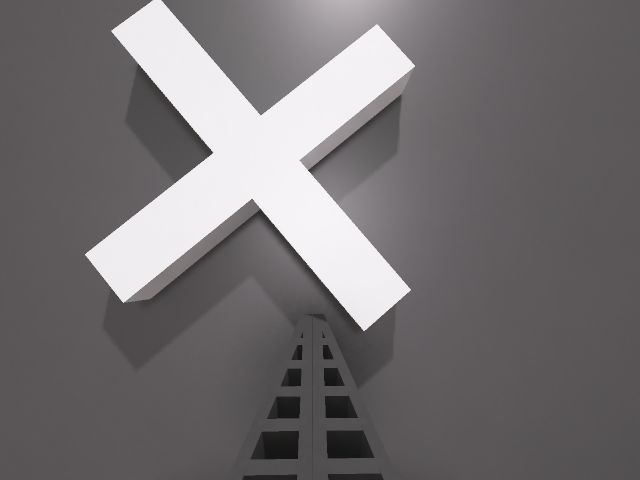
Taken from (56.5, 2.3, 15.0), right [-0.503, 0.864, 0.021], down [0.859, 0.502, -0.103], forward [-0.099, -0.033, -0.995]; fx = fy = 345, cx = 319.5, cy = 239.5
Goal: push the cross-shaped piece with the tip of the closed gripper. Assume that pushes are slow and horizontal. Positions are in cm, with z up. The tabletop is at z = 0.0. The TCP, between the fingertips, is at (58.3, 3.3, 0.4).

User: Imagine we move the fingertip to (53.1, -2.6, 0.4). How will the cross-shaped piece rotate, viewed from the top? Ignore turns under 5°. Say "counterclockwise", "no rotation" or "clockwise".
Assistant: no rotation

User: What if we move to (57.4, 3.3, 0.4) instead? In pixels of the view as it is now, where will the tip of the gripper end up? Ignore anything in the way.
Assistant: (322, 306)

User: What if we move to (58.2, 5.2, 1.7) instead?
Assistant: (358, 352)

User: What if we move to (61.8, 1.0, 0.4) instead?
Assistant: (220, 372)

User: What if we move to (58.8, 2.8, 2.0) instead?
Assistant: (294, 335)
